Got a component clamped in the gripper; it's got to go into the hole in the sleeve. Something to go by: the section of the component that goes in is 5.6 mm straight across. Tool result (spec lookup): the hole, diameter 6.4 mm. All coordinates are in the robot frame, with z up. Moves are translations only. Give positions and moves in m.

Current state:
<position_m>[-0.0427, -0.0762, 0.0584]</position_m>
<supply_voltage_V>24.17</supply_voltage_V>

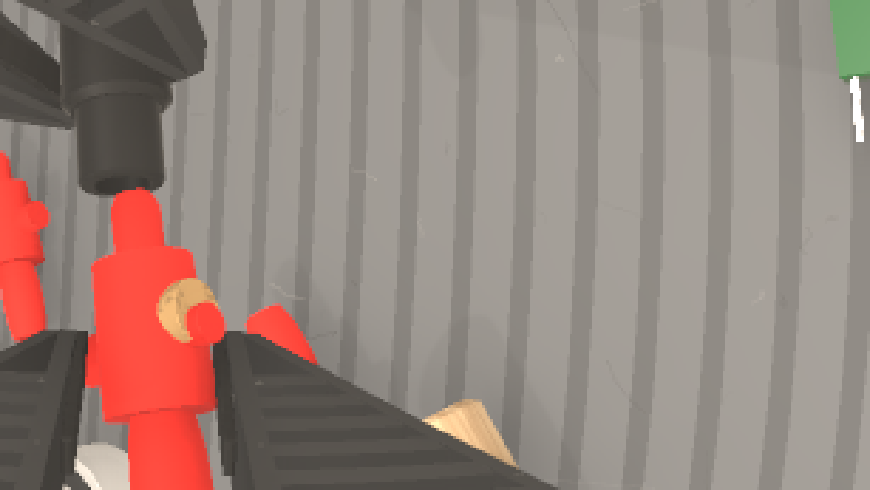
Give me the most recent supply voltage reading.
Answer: 24.17 V

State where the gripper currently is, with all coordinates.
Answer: [-0.0427, -0.0762, 0.0584]
